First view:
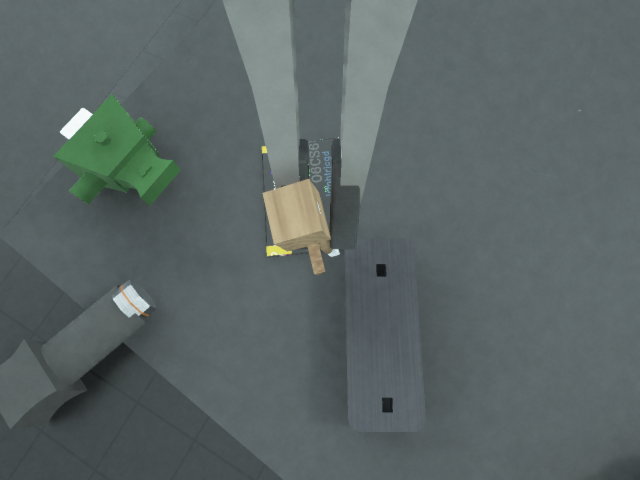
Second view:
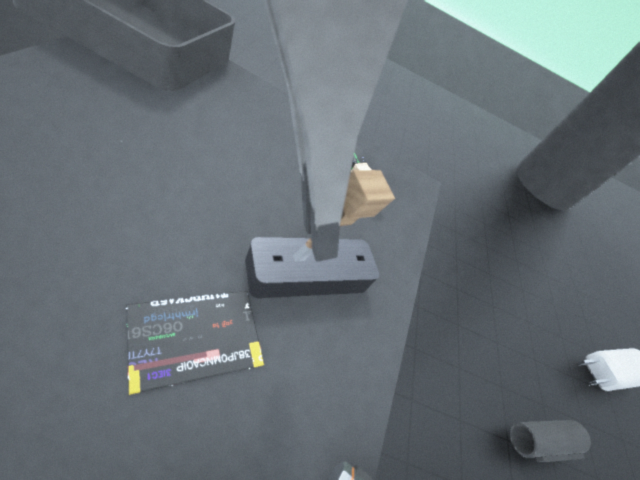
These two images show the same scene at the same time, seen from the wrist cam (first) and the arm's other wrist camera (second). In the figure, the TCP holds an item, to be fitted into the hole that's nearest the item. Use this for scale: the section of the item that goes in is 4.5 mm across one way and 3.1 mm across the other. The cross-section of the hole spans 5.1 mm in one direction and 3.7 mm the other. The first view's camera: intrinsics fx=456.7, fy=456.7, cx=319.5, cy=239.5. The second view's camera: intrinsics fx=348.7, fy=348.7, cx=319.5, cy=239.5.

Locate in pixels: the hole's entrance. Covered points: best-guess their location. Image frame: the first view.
[381, 270]
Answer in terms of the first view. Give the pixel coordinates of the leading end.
[333, 249]
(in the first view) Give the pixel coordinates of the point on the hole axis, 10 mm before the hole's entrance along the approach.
[382, 263]
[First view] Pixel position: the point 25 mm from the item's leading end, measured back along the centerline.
[319, 236]
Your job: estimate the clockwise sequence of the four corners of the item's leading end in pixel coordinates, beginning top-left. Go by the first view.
[328, 244], [336, 242], [339, 254], [331, 257]
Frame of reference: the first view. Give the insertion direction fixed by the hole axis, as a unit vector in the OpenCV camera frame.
[0.08, 0.31, 0.95]
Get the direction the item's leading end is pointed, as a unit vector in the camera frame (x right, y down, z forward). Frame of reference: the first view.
[0.20, 0.18, 0.96]
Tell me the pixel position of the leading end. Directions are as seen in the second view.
[298, 258]
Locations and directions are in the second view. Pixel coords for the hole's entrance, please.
[278, 258]
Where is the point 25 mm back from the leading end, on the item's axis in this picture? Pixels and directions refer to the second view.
[326, 230]
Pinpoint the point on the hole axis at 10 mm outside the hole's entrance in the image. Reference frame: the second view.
[283, 247]
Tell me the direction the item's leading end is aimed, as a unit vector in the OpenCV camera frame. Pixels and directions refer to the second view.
[-0.49, 0.47, 0.74]
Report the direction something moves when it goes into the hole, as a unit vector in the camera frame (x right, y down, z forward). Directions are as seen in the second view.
[-0.35, 0.58, 0.73]
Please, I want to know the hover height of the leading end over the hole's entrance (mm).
26.9
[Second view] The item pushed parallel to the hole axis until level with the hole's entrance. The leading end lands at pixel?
[282, 287]
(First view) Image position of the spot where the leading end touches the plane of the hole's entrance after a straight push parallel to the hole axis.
[337, 268]
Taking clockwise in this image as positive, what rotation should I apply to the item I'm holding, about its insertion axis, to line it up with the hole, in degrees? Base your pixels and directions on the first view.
+13°
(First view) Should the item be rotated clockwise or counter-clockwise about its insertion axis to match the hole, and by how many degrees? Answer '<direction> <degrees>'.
clockwise 13
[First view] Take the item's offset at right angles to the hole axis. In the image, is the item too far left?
Yes
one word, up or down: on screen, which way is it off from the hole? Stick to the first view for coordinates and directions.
up
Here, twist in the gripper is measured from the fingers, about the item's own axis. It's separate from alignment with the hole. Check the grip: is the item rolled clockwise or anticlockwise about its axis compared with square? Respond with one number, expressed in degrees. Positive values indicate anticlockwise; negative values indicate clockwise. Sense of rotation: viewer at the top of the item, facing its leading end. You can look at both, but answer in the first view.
14
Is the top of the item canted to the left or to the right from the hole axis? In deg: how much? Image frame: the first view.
7° left
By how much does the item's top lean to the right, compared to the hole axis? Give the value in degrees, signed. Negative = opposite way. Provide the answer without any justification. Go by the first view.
-7
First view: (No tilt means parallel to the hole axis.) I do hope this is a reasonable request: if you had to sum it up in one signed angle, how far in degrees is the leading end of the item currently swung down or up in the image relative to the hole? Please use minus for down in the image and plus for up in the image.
+7°
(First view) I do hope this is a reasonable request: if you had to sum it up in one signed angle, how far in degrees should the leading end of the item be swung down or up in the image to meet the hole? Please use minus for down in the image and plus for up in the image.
-7°
